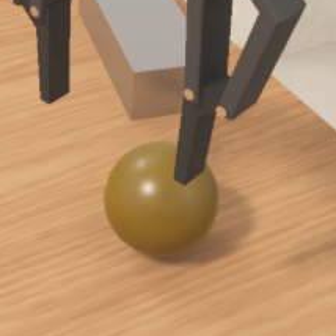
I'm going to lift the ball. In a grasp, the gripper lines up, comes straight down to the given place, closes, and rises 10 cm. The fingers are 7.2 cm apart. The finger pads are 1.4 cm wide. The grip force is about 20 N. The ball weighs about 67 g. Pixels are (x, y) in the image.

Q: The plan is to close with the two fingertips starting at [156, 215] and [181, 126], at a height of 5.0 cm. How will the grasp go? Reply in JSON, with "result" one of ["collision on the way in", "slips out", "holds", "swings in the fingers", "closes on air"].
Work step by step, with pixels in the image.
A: Way in: clear.
The fingers overlap it by 1.0 cm from their tips.
They meet a corner or a slope.
That's too steep for friction to hold.
Answer: {"result": "slips out"}
